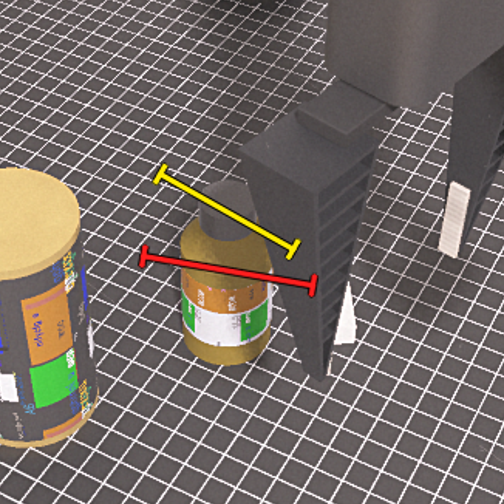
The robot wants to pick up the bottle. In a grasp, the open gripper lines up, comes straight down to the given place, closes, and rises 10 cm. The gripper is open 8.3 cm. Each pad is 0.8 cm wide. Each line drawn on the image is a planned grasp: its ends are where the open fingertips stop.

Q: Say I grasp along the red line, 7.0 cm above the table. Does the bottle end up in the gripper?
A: No.
